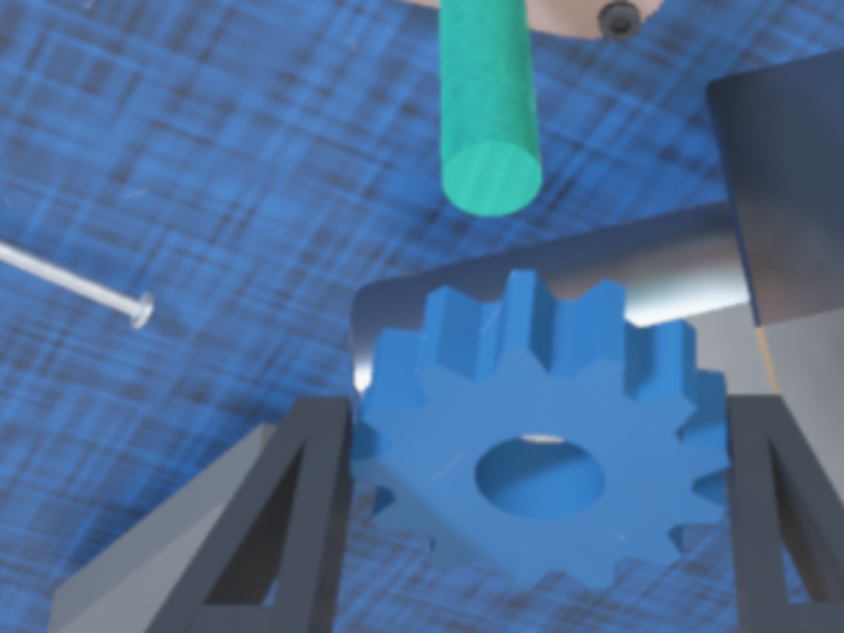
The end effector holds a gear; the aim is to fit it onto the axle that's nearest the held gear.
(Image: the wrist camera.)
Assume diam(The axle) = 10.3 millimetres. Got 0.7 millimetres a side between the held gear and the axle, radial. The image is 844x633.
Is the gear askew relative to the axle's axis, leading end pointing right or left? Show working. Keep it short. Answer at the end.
Leading end at (545, 400)
10 mm back along its center line: (538, 487)
If it were straight, that would be at (552, 487)
The difference has a component of 13.6 px left
At about 11.41 px/mm, that's 13.6 / 11.41 = 1.2 mm
Its back end leans asin(1.2 / 10) = 7° that way, so its leading end points right
=> Right
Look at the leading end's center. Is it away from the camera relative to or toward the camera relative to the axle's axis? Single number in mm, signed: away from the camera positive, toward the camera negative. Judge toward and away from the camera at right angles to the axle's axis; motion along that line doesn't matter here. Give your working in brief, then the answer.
Leading end at (545, 400), axle at (492, 179)
Gap along the axis ≈ 28.6 mm
Pushed straight on, it lands at (529, 193)
Its miss has a component of 16.4 px away from the camera
Scale that way ≈ 7.13 px/mm
Offset = 16.4 / 7.13 = 2.3 mm
=> +2.3
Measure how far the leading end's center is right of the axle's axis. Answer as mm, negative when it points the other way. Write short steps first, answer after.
Leading end at (545, 400), axle at (492, 179)
Gap along the axis ≈ 28.6 mm
Pushed straight on, it lands at (529, 193)
Its miss has a component of 36.9 px right
Scale that way ≈ 9.57 px/mm
Offset = 36.9 / 9.57 = 3.9 mm
=> +3.9
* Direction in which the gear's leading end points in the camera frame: [0.04, -0.64, 0.77]
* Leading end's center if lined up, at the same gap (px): (502, 387)
